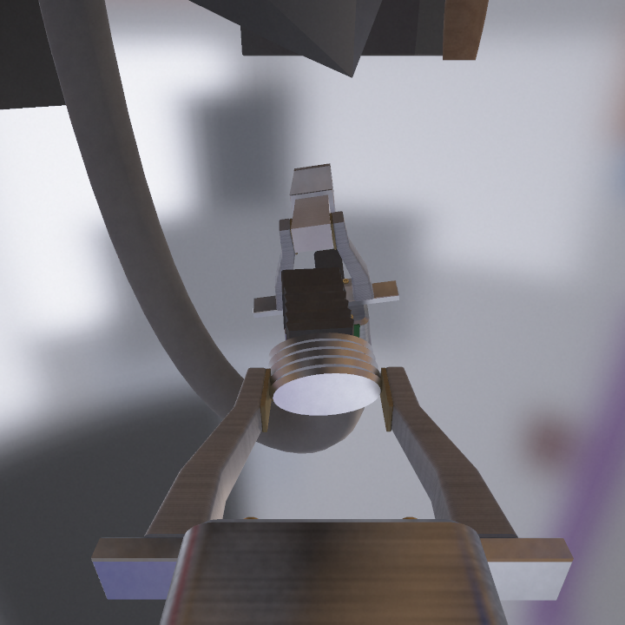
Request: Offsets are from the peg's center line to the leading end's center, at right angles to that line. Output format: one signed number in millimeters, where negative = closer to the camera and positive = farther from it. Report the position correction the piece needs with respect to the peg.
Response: -1
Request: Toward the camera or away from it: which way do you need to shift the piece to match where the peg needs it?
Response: Toward
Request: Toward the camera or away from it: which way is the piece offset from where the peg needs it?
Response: Away
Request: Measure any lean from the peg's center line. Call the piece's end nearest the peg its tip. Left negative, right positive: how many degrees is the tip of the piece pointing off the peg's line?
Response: -5.0°
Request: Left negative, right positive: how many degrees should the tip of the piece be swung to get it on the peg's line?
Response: 5.0°
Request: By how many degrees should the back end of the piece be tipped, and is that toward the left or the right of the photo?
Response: 5.0°, toward the left.
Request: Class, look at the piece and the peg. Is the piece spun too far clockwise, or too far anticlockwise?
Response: clockwise
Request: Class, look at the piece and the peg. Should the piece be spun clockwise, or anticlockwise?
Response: anticlockwise
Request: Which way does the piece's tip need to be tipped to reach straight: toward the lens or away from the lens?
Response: Away from the lens, by 2.1°.
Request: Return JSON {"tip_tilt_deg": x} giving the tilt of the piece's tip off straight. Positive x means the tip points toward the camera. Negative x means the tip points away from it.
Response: {"tip_tilt_deg": 2.1}
